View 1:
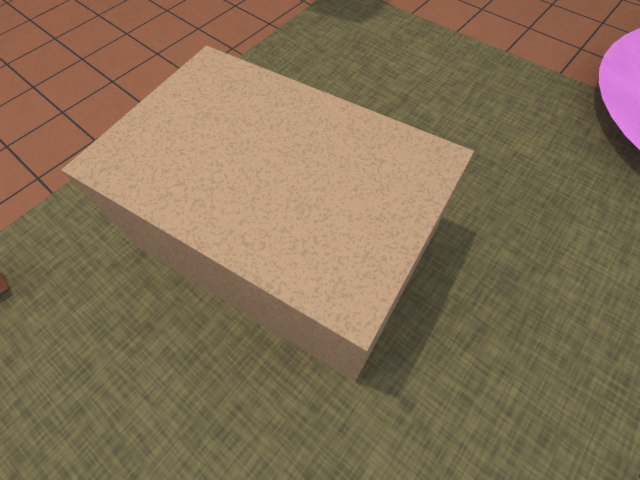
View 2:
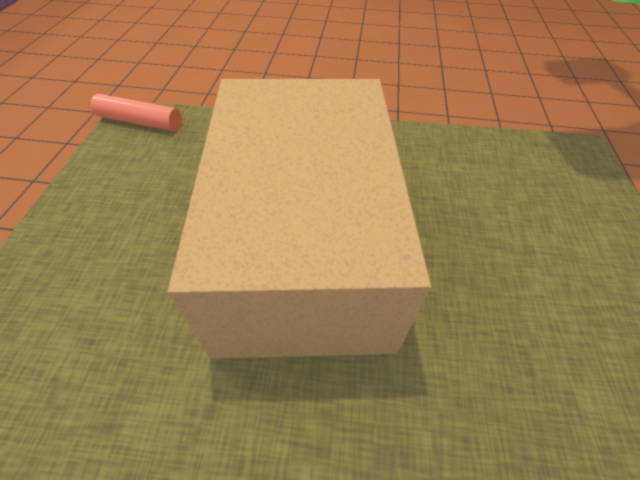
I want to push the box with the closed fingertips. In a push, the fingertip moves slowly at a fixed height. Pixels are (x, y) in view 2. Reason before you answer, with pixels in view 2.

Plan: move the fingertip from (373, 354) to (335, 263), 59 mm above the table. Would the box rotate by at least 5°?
Center of mass: (302, 206)
Looking along the push, its line passes 1 mm left of the center of mass.
That leaves almost no lever to turn it.
Answer: No.
